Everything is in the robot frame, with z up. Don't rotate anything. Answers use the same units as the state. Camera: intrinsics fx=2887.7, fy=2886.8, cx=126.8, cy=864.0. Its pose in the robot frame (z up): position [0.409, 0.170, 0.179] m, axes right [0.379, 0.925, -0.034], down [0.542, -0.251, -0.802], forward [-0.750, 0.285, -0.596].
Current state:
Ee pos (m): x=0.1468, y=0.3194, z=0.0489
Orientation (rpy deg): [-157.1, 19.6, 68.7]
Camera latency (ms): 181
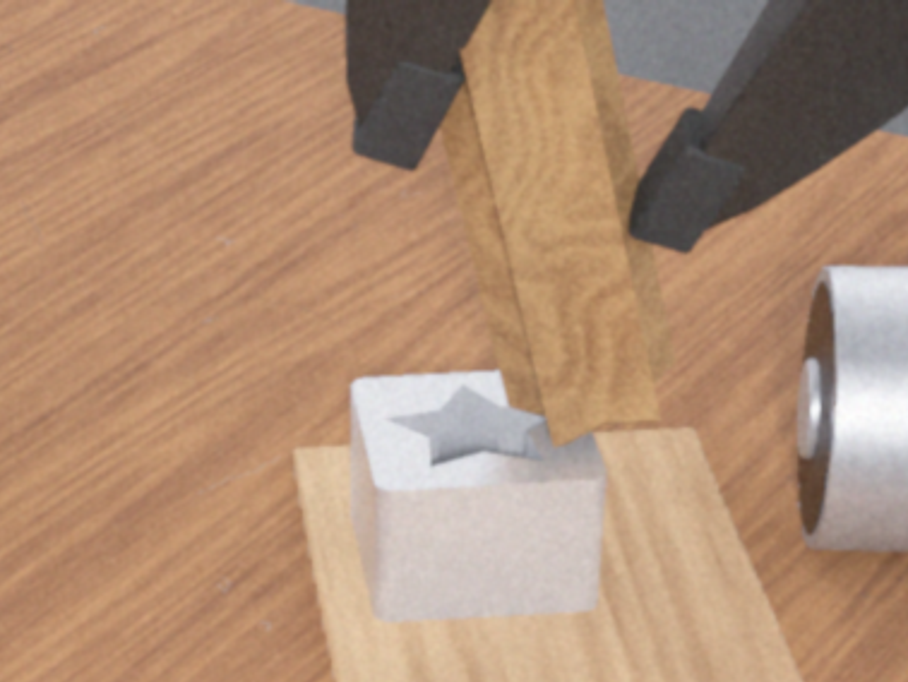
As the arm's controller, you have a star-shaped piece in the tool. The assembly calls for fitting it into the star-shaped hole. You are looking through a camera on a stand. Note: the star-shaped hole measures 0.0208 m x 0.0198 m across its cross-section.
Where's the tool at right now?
x=0.1468, y=0.3194, z=0.0489

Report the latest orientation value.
[-157.1, 19.6, 68.7]

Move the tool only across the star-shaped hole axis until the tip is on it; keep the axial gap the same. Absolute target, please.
x=0.1418, y=0.3064, z=0.0489
